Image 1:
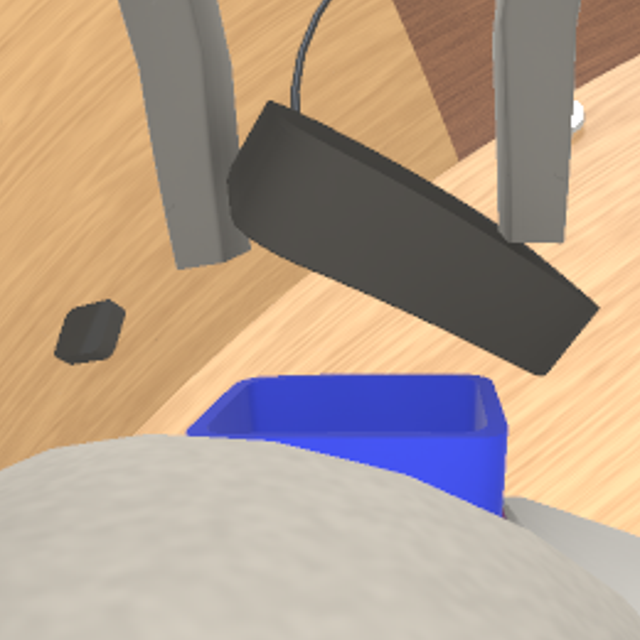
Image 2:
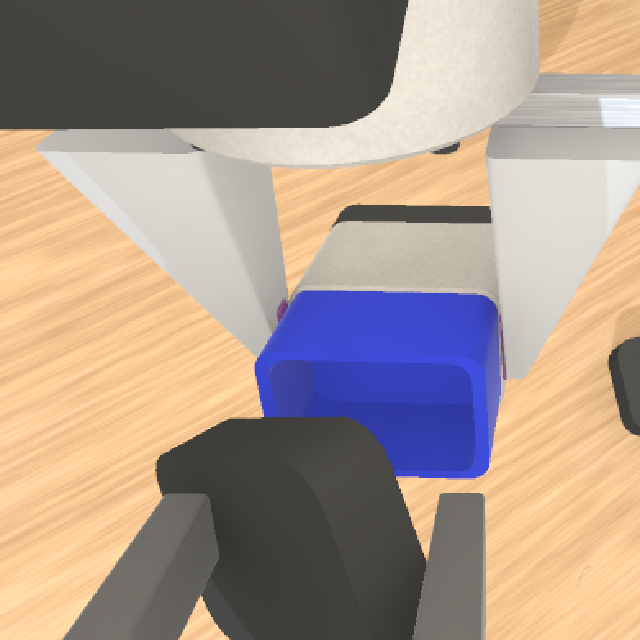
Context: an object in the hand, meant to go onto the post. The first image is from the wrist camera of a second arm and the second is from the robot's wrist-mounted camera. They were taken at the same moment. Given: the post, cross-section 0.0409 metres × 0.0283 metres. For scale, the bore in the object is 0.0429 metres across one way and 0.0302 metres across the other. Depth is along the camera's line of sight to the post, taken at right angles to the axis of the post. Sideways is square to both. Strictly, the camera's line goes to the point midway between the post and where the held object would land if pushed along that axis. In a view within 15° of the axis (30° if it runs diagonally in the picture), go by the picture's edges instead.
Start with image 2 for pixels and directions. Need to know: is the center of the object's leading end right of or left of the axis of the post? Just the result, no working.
left
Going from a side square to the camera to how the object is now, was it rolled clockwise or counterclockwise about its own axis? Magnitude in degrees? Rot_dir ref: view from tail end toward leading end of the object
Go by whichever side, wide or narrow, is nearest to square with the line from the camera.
23° clockwise
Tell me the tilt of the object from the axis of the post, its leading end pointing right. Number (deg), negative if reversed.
33
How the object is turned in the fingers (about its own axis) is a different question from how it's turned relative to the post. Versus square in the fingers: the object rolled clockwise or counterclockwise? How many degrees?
22° counterclockwise
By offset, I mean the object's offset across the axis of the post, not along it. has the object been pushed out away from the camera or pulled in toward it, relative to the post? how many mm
pushed out away from the camera, 6.0 mm
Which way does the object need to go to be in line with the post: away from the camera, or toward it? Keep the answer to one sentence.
It needs to go toward the camera.
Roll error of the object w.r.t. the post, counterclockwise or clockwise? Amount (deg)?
24° counterclockwise
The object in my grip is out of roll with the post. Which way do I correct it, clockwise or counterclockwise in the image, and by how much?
Clockwise, by 24°.
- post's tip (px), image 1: [351, 400]
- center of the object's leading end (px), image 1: [387, 265]
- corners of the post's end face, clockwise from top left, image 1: [175, 440], [241, 377], [490, 374], [512, 438]
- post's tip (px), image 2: [375, 417]
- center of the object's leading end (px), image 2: [320, 515]
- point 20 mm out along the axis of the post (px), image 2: [344, 504]
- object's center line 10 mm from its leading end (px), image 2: [268, 552]
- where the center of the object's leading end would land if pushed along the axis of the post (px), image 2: [350, 436]
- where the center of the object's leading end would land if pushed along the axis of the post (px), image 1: [389, 390]
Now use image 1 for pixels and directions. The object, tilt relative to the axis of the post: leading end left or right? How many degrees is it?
32° left
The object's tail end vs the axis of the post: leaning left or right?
right
